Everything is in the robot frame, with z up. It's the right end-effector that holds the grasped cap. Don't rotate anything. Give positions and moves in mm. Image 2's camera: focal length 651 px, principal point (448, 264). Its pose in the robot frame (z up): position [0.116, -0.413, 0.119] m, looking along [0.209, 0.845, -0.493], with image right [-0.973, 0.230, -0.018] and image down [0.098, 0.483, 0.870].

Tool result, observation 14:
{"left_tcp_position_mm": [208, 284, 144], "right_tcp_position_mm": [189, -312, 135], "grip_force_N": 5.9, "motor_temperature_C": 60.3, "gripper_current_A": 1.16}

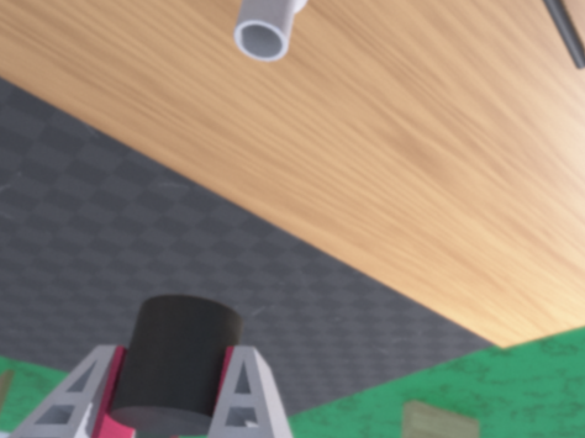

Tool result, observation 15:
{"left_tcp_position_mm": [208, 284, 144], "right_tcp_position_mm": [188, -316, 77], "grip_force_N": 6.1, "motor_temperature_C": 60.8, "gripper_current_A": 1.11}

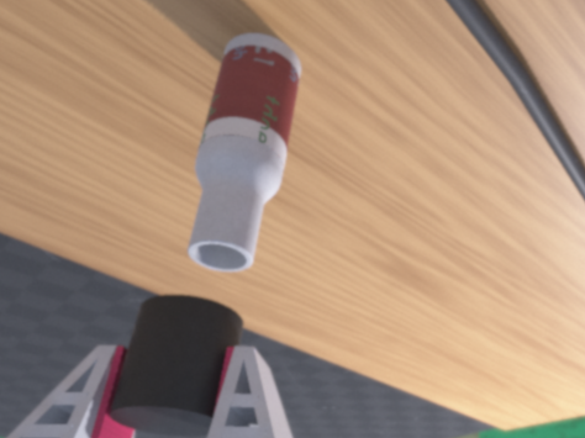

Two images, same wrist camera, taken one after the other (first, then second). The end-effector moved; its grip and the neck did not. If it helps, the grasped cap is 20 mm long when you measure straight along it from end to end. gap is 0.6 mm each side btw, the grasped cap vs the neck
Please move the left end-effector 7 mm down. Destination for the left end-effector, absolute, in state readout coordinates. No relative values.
[208, 284, 137]
